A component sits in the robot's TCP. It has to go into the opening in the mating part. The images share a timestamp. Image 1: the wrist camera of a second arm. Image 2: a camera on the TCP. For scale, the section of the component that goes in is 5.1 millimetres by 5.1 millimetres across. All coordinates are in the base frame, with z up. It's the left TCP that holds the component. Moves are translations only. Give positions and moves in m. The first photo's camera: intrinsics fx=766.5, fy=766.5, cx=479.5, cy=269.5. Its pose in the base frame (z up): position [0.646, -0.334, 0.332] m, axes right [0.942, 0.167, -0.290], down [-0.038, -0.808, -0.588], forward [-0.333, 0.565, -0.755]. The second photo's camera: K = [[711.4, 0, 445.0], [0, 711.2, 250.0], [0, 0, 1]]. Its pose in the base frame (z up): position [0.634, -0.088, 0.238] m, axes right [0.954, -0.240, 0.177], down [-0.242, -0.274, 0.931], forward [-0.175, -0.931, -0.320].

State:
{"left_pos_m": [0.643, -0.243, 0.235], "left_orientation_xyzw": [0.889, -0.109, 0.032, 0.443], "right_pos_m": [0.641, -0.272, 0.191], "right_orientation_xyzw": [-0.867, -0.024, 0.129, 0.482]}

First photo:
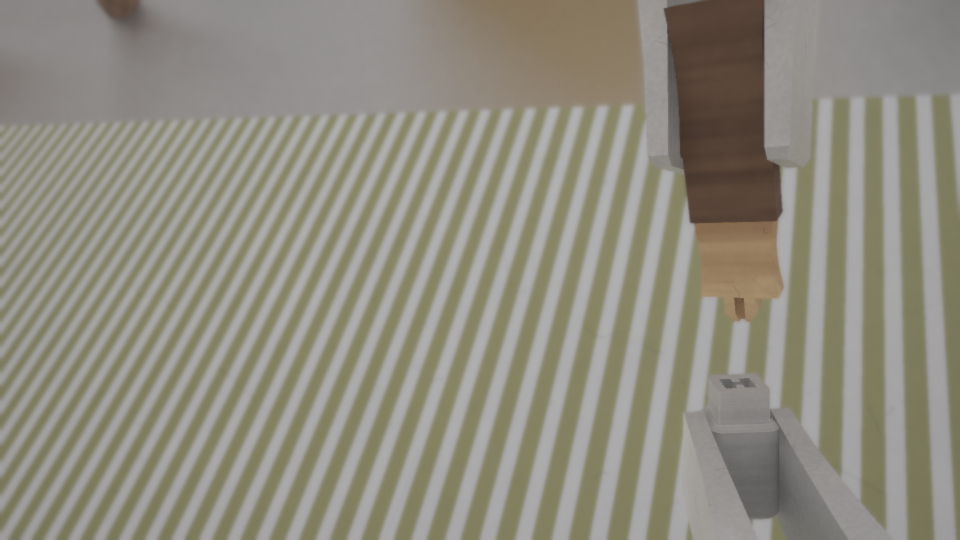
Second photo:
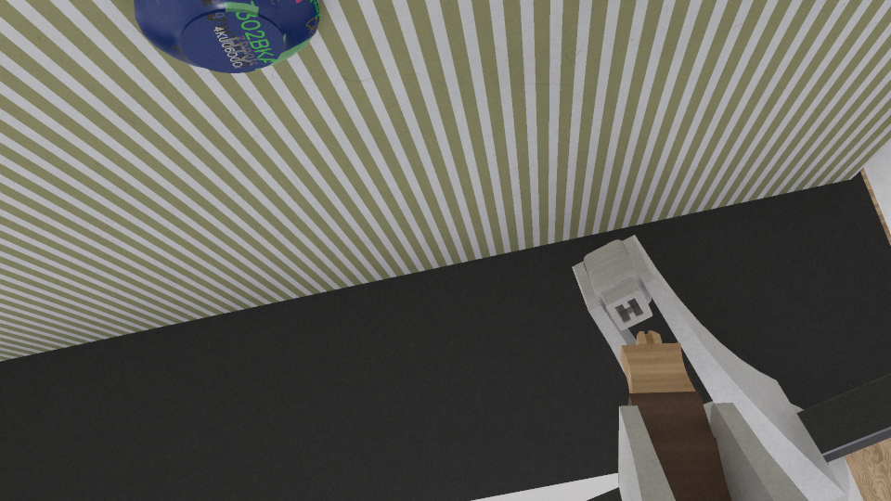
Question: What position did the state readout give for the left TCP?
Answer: [0.643, -0.243, 0.235]

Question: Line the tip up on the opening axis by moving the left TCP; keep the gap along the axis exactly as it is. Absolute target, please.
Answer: [0.642, -0.244, 0.236]
